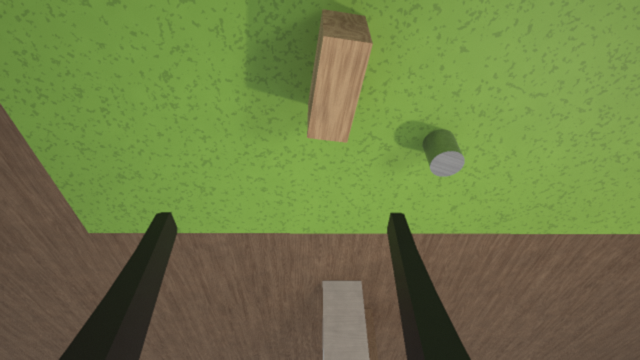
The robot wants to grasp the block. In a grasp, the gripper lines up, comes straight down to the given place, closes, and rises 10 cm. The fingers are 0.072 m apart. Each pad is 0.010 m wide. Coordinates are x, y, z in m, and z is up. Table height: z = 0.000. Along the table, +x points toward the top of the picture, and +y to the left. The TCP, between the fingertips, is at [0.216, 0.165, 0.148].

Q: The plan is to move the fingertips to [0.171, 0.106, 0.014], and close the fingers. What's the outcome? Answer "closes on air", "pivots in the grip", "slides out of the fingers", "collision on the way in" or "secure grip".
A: collision on the way in

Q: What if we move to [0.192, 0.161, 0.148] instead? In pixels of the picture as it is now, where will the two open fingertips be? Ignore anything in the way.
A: [202, 260] and [390, 260]

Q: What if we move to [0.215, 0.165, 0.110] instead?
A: [201, 151] and [374, 151]
